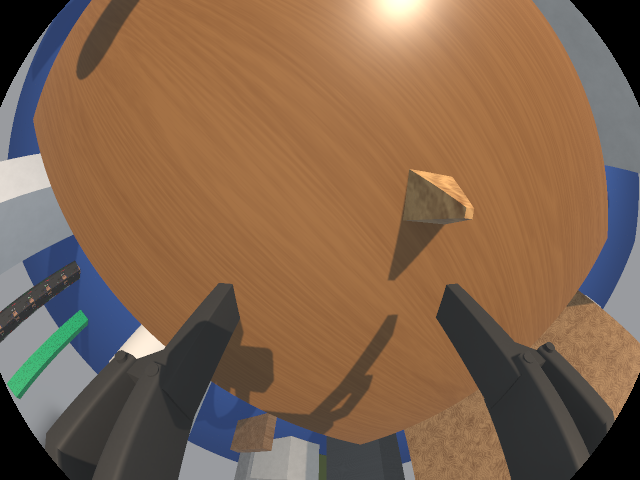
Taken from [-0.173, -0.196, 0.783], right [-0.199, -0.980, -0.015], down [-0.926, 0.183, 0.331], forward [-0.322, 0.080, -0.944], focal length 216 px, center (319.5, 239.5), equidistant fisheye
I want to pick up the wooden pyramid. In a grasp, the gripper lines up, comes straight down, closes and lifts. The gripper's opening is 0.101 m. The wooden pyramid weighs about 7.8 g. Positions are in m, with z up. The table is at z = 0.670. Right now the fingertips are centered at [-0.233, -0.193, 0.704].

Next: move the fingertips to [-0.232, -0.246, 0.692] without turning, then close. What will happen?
The fingers miss it, and close on air.

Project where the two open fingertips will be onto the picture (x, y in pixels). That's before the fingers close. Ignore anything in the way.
[344, 272] and [501, 266]

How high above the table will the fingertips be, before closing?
0.022 m

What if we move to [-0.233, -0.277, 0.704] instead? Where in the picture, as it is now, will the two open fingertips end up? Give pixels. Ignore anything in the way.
[414, 272] and [539, 264]

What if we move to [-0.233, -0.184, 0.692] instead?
[228, 291] and [416, 294]

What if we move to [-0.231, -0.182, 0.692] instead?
[224, 288] and [412, 291]

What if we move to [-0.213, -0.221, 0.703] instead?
[278, 254] and [486, 254]

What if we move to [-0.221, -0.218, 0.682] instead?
[284, 252] and [460, 253]

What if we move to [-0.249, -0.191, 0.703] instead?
[244, 325] and [434, 324]

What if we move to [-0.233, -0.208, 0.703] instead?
[264, 298] and [464, 294]

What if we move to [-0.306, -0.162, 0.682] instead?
[247, 363] and [379, 367]
